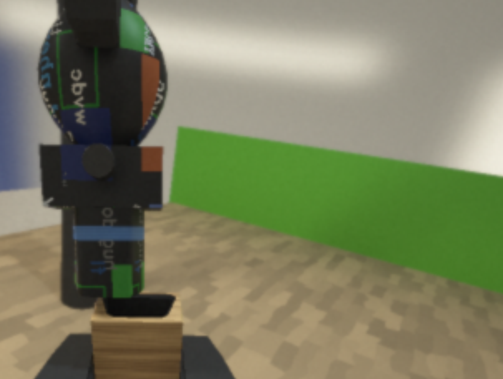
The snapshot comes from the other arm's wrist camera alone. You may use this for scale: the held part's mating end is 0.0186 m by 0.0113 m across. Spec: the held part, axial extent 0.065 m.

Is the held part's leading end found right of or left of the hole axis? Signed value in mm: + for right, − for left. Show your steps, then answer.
Tip at [108, 293], hole at [138, 304]
Gap along the axis ≈ 3.4 mm
Pushed straight in, it lands at [109, 304]
Its miss has a component of 29.3 px left
Scale that way ≈ 3.75 px/mm
Offset = 29.3 / 3.75 = 7.8 mm
=> -7.8
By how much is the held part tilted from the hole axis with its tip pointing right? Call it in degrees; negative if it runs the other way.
-1
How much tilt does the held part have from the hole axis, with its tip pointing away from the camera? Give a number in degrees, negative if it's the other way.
-18
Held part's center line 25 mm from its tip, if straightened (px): [103, 195]
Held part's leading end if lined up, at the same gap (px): [138, 293]
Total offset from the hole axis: 7.8 mm
